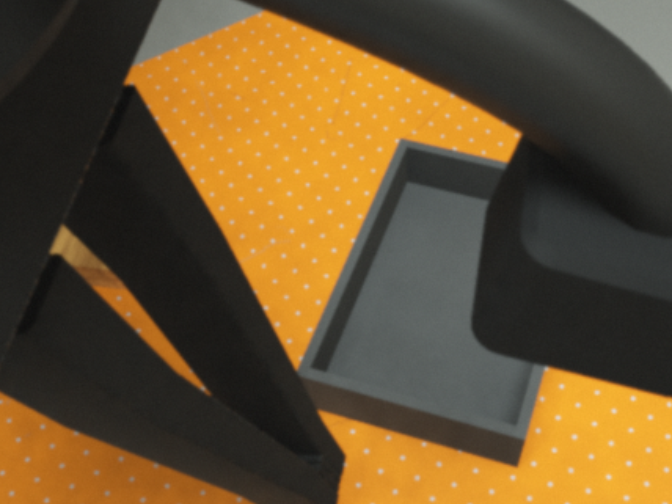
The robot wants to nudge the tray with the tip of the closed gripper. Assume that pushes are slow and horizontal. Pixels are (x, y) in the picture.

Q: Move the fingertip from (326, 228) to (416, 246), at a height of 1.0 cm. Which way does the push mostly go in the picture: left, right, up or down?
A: right

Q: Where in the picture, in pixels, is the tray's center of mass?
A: (454, 296)

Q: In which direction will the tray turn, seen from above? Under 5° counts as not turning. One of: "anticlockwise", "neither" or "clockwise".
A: clockwise
